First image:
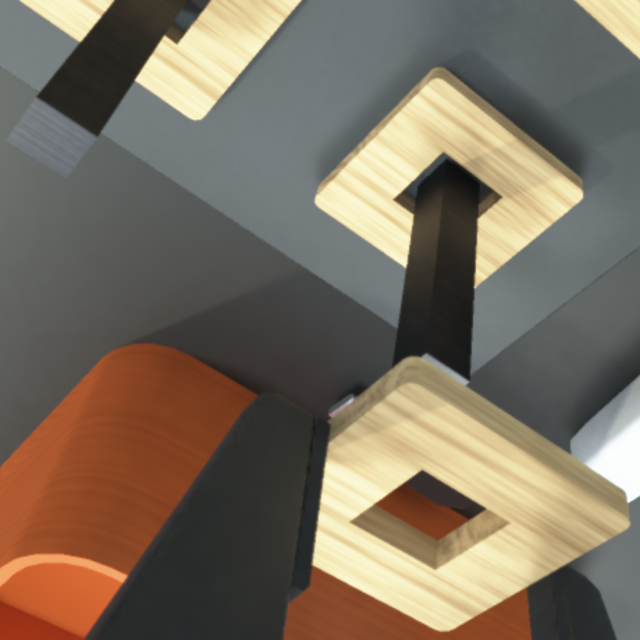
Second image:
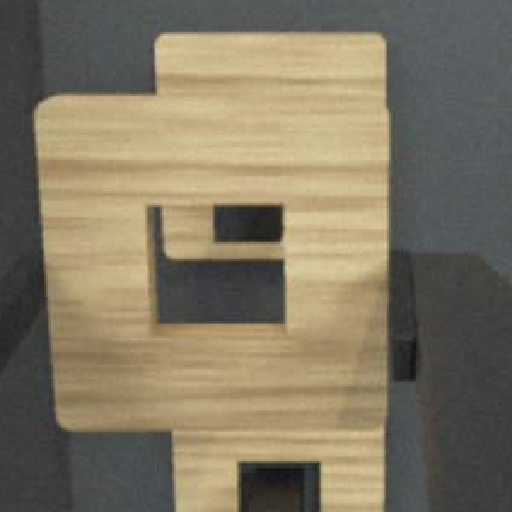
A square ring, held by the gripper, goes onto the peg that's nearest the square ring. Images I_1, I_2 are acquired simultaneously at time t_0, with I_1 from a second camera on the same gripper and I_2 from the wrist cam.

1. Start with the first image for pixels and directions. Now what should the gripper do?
It's lined up and straight, so guide it straight on.
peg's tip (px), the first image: (429, 382)
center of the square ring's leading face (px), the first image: (431, 493)
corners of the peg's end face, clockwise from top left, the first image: (389, 382), (426, 353), (469, 381), (432, 409)
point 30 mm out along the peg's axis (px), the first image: (409, 586)
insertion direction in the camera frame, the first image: [0.06, -0.60, 0.80]
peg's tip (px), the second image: (246, 210)
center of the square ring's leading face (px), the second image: (221, 261)
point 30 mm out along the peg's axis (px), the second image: (216, 281)
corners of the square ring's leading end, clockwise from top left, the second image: (43, 94), (388, 94), (386, 415), (66, 416)
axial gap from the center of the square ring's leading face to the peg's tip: 18.0 mm
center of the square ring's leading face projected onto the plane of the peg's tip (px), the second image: (238, 221)
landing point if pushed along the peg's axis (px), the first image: (441, 380)
